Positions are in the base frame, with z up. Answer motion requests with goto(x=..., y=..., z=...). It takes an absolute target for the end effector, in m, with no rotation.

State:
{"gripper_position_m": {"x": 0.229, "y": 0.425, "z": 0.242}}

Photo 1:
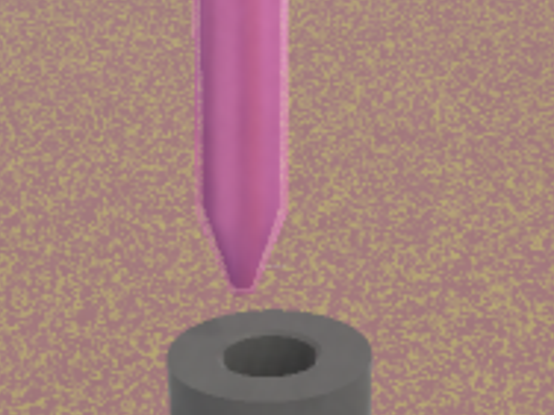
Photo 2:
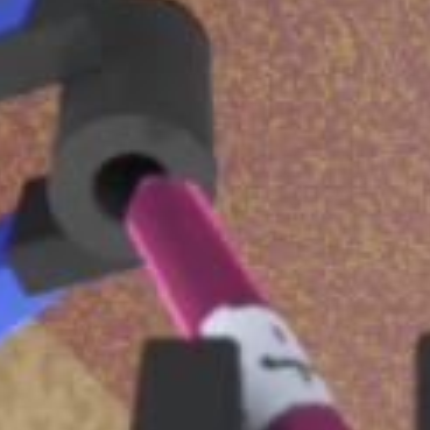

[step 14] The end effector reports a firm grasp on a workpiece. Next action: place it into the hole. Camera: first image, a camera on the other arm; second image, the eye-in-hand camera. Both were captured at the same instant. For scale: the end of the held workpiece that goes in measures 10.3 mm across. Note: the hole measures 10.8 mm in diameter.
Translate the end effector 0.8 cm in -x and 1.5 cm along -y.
goto(x=0.221, y=0.410, z=0.242)
